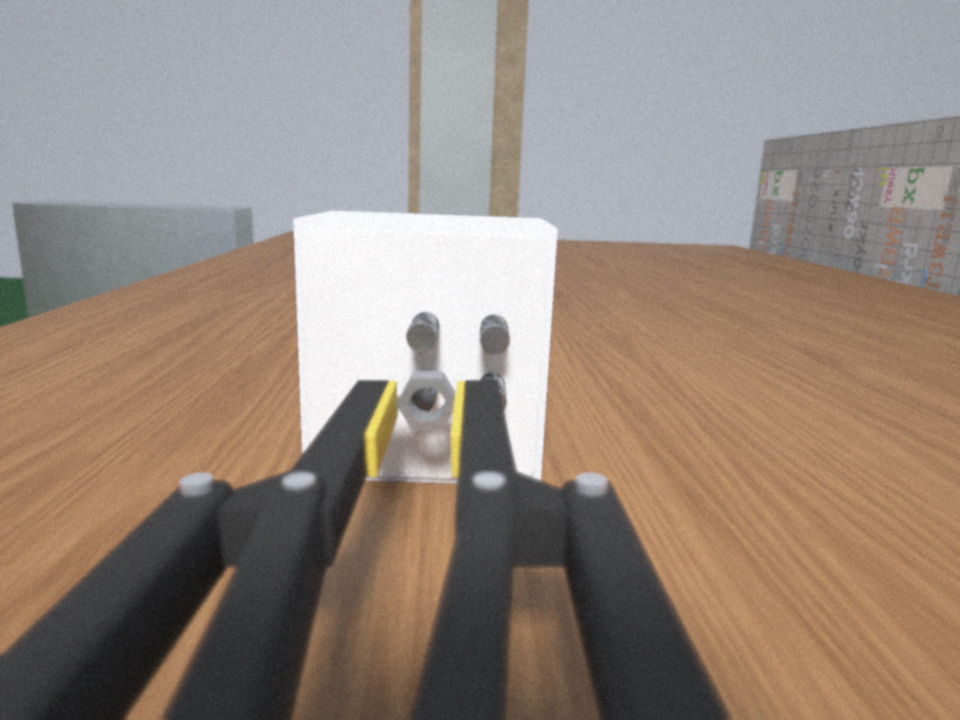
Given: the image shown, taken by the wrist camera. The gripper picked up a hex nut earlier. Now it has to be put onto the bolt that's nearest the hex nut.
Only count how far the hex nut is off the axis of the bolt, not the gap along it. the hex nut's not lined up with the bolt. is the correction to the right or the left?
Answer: to the left

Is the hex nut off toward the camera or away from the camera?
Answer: toward the camera
